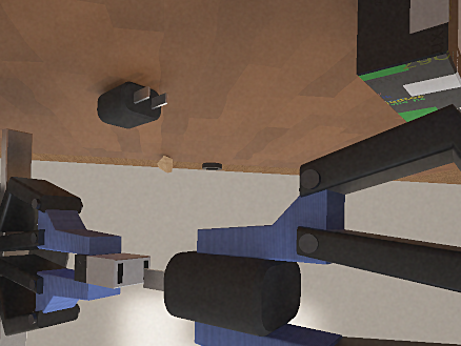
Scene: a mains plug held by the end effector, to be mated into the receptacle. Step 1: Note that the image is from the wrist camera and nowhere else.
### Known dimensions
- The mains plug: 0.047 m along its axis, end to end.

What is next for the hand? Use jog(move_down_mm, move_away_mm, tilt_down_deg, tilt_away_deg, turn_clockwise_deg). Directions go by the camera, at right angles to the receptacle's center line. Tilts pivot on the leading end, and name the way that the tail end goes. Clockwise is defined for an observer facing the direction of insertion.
jog(-0.2, -0.4, 1, 0, 0)

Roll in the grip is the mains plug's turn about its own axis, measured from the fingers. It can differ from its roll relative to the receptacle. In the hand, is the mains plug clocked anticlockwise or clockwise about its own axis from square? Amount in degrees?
anticlockwise, 0.4°

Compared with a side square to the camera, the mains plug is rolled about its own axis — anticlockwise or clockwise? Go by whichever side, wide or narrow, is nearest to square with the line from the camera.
anticlockwise

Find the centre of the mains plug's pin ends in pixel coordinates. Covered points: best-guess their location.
[157, 275]

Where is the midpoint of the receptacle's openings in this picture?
[133, 271]

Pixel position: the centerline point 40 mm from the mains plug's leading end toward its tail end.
[259, 290]

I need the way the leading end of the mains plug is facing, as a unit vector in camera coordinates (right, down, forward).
[-0.80, 0.00, 0.60]

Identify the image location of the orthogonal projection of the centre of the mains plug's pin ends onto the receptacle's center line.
[156, 275]

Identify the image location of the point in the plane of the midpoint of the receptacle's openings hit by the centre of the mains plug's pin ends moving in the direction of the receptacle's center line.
[134, 272]
